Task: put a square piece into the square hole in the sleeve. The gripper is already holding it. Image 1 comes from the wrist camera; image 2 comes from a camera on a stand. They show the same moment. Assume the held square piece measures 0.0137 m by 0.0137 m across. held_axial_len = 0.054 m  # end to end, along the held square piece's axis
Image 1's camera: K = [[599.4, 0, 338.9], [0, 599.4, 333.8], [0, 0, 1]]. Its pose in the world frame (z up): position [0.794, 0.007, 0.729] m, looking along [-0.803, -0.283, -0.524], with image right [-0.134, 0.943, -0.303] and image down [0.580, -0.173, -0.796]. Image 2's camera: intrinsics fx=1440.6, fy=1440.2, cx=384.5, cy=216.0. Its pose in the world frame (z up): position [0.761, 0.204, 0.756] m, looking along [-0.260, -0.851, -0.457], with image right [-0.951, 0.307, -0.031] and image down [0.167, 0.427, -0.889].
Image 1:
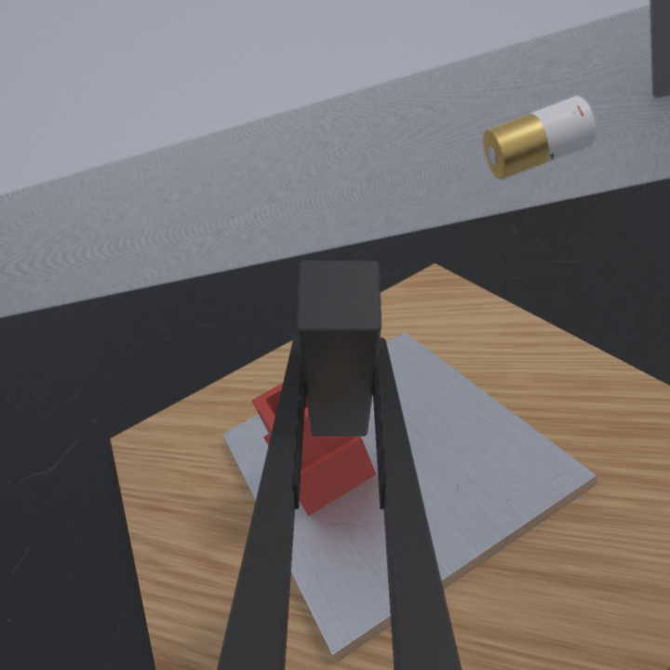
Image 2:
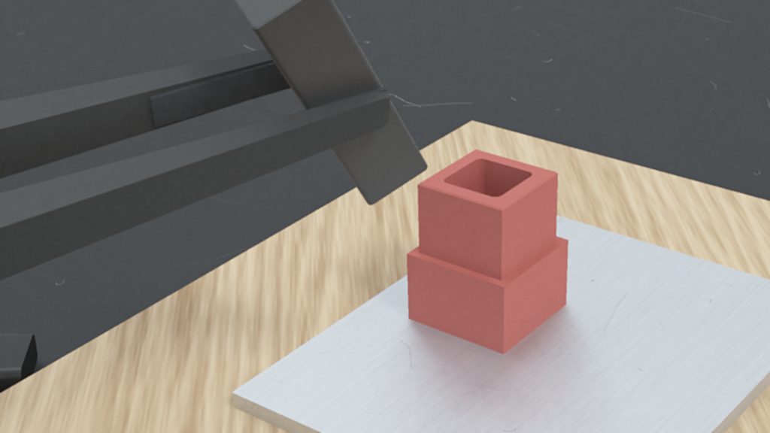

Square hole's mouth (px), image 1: x=292, y=398
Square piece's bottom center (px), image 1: x=339, y=409
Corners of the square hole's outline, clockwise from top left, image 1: x=264, y=399, x=304, y=376, x=322, y=398, x=279, y=422
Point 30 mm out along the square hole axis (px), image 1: x=257, y=323
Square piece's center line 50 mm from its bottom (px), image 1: x=339, y=306
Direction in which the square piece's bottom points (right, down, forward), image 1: [0.00, 0.47, 0.88]
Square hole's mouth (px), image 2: x=488, y=177
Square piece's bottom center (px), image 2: x=384, y=165
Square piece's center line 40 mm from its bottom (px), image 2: x=305, y=37
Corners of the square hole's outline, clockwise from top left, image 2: x=440, y=181, x=479, y=157, x=535, y=173, x=497, y=198
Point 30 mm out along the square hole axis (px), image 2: x=488, y=50
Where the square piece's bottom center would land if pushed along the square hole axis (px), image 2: x=387, y=257
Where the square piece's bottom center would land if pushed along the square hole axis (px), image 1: x=362, y=465

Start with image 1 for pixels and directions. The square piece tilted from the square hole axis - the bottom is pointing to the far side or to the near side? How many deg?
Far side, 33°

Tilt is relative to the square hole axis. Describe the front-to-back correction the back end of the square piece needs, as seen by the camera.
Leaning away from the camera

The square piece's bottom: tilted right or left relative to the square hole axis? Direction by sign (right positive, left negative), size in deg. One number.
-6

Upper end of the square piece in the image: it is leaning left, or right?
right

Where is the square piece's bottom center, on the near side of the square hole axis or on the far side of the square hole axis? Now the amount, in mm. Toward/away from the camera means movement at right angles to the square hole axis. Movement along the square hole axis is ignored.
Near side, 41 mm

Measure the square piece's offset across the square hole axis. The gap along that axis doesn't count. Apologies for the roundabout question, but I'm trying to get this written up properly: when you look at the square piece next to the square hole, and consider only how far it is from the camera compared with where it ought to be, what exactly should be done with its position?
Move it farther from the camera

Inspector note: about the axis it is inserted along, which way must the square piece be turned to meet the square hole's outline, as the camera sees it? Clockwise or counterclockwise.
counterclockwise

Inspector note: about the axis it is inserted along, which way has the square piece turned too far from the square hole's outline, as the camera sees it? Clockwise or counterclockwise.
clockwise

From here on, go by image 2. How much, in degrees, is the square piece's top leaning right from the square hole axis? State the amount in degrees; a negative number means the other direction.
-18

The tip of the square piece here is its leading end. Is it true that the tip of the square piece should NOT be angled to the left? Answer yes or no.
no

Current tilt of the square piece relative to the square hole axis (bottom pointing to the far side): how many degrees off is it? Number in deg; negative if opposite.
29

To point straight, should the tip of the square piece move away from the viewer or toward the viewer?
toward
